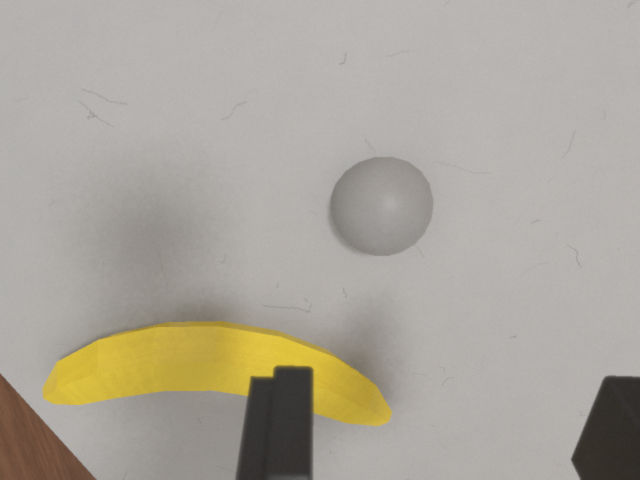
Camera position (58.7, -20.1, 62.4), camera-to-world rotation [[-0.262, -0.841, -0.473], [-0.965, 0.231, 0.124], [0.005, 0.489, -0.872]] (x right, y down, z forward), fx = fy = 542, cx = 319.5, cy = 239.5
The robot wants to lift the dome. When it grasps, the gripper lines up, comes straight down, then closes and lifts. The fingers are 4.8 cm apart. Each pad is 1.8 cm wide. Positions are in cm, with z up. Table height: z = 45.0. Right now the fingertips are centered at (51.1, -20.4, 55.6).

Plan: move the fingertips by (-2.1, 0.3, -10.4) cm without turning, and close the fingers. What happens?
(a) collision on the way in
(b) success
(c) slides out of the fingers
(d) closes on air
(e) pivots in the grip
b

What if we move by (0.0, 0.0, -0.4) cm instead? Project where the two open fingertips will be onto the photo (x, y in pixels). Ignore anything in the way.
(311, 395) and (575, 402)

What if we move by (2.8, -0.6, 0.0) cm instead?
(298, 270) and (620, 281)
